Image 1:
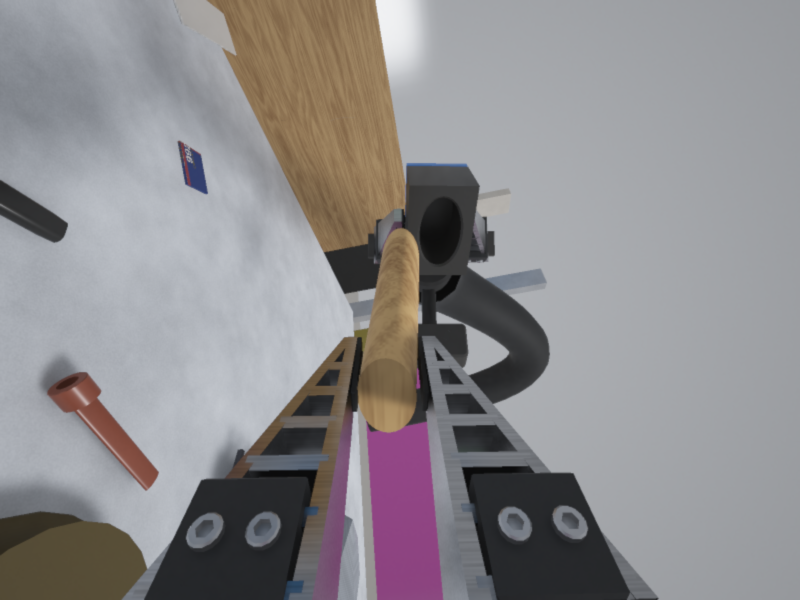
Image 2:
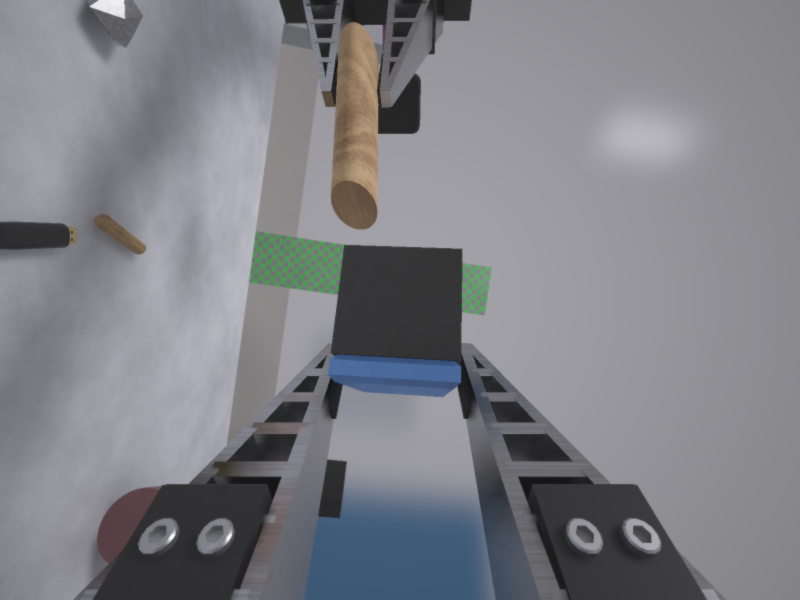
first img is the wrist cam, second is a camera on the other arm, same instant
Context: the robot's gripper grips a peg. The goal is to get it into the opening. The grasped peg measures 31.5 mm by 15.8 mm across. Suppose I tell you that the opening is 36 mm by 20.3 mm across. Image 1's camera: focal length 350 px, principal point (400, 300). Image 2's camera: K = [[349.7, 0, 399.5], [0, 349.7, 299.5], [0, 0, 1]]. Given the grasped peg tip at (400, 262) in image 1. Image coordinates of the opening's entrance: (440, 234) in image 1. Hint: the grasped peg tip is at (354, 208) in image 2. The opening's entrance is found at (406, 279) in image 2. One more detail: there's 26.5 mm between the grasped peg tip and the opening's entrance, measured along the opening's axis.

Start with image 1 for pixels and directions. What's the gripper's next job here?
Tilt the peg's back end 4.5° to the right, pivoting on its tip. Shift the peg 19.8 mm to the right and 3.8 mm further from the camera. Then guide it straight in.
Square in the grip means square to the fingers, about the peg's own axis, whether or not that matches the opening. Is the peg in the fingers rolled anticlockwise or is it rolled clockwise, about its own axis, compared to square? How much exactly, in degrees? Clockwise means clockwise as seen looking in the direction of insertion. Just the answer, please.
0.0°
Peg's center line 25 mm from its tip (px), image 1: (397, 297)
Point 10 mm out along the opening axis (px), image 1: (442, 243)
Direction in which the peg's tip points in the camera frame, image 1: [0.05, -0.61, 0.79]
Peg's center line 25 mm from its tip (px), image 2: (356, 150)
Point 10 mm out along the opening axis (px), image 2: (408, 251)
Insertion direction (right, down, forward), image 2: [-0.07, 0.95, -0.30]
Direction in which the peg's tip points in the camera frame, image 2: [0.01, 0.95, -0.30]
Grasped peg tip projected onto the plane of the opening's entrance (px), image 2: (346, 276)
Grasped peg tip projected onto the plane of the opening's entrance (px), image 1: (399, 233)
